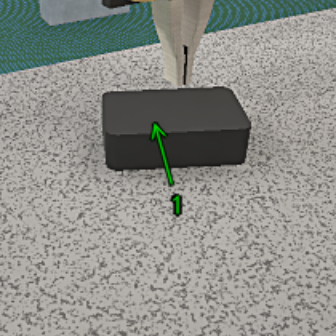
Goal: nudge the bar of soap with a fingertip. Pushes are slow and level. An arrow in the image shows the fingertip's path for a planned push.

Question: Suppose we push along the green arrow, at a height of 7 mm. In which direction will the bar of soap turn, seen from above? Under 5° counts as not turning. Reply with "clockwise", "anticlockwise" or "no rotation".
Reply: clockwise
